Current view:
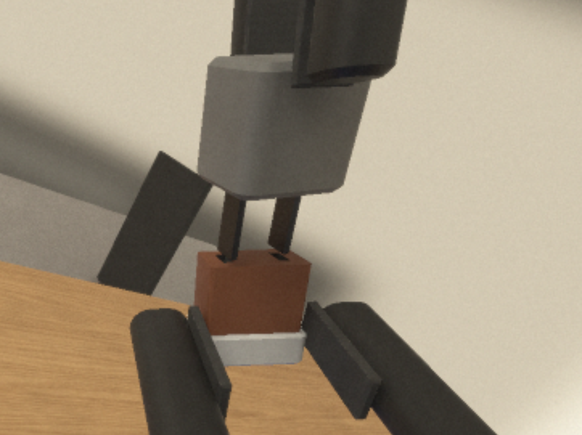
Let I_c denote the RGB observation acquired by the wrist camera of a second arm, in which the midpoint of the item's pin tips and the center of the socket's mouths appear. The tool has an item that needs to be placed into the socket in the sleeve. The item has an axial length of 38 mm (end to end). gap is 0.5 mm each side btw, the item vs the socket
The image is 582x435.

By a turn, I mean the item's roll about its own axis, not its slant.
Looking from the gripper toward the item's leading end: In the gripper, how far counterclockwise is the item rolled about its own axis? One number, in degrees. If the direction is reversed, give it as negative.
13

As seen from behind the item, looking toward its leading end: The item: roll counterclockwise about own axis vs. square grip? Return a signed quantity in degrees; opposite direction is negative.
13

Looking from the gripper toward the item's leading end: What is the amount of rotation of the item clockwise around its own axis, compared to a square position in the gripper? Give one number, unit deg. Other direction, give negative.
-13
